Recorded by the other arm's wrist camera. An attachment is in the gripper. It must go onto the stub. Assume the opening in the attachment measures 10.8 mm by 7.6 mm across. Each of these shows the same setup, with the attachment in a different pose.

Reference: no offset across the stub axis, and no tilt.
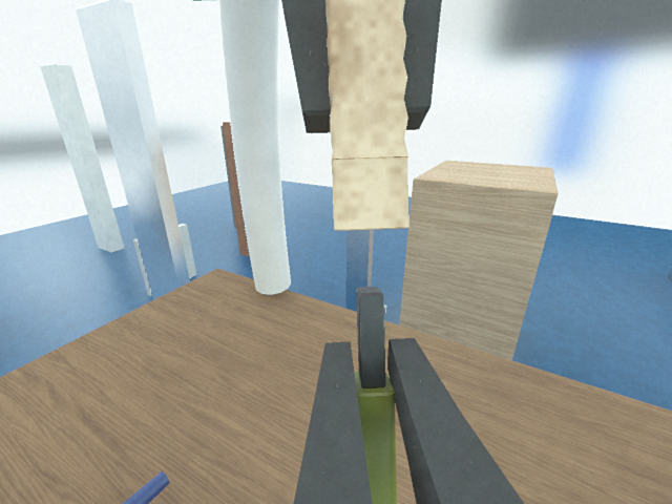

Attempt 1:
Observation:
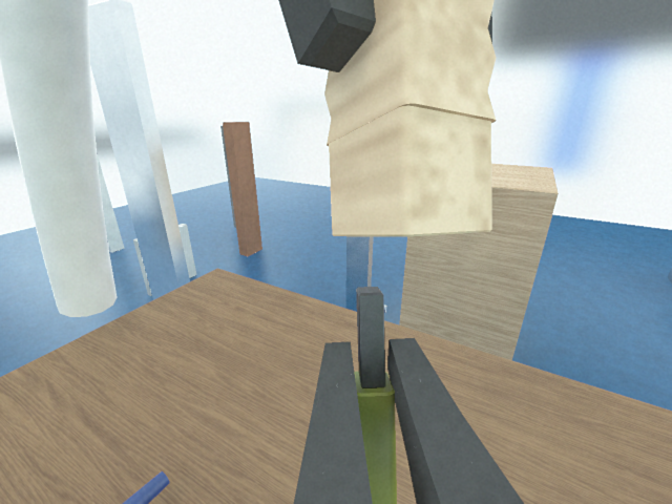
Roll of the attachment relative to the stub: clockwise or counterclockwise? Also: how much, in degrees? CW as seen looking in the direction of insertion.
Counterclockwise, 29.0°
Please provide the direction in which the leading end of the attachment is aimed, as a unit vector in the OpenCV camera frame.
[0.04, 1.00, 0.07]

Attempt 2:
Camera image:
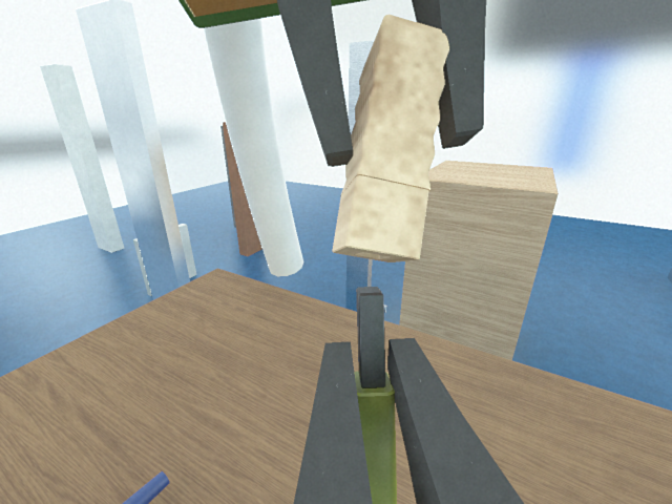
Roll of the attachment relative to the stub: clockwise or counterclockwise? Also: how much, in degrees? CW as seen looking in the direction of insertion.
Counterclockwise, 9.0°
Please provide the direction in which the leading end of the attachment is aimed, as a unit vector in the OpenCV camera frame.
[-0.16, 0.98, -0.09]

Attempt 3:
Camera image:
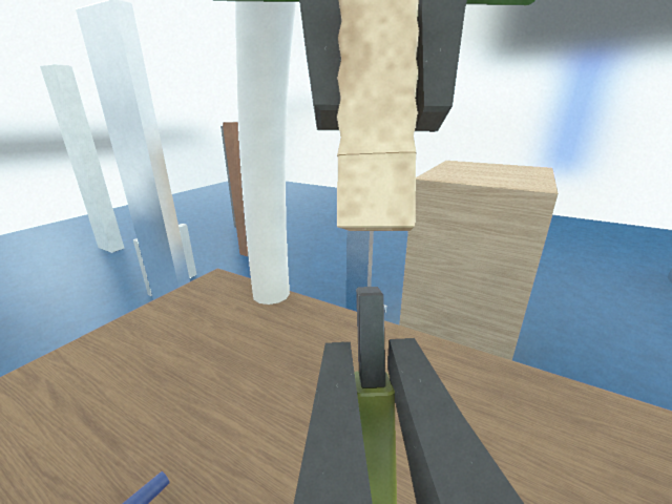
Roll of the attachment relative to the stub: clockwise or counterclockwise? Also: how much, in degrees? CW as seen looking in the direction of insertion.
Clockwise, 10.8°
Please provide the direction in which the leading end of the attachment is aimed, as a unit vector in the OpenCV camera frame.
[-0.01, 1.00, 0.02]

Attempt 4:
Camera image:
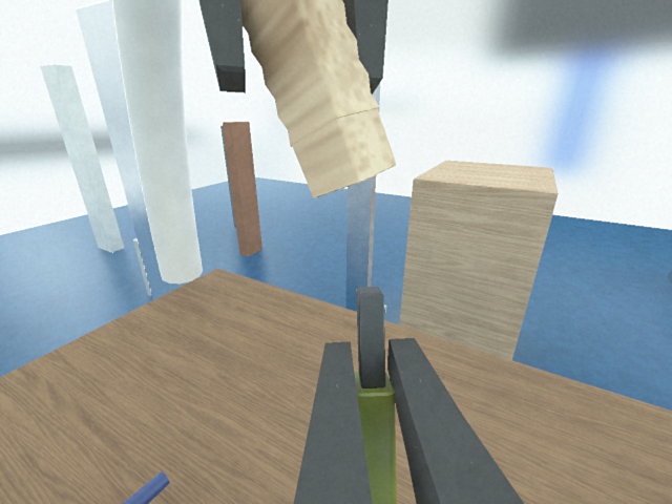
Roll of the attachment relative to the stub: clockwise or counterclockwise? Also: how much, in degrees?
Counterclockwise, 43.1°
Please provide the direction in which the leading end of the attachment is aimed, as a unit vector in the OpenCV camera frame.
[0.37, 0.90, 0.22]

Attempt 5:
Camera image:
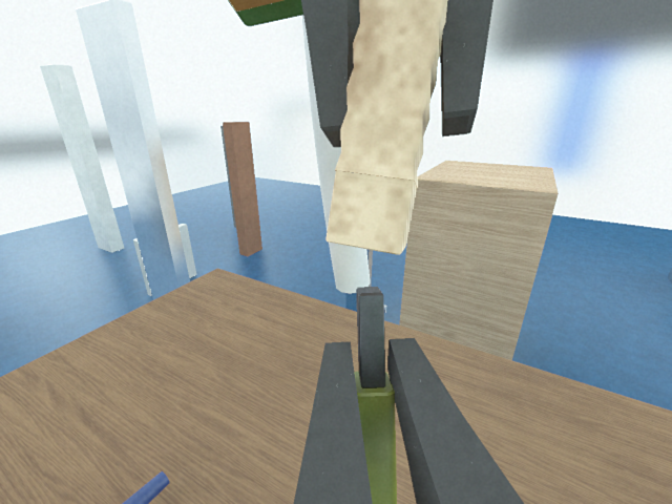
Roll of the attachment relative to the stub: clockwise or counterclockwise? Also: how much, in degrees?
Clockwise, 15.7°
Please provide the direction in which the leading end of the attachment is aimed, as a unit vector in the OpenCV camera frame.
[-0.15, 0.98, 0.16]

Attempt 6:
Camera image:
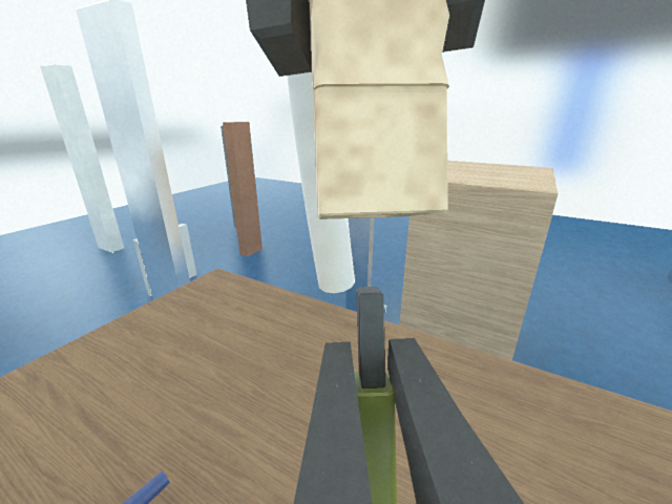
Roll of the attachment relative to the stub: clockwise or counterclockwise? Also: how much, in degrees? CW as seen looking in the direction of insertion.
Counterclockwise, 3.5°
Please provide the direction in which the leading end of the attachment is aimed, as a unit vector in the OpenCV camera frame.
[0.03, 1.00, 0.08]

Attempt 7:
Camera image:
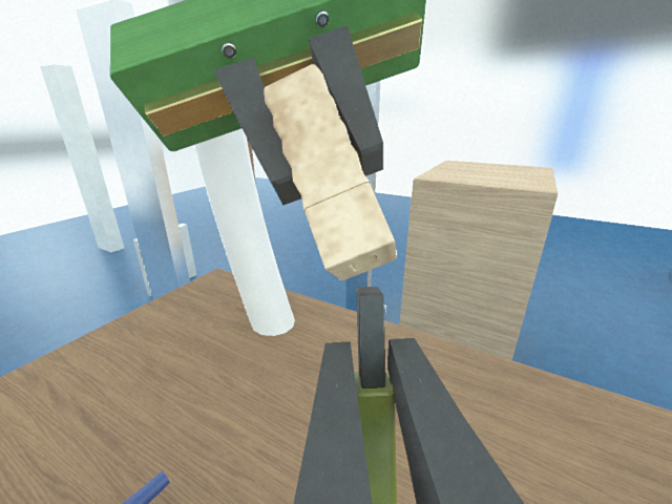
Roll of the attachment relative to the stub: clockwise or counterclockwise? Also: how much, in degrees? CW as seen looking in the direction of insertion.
Clockwise, 8.8°
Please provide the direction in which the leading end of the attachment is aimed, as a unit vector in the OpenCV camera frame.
[0.34, 0.90, -0.28]
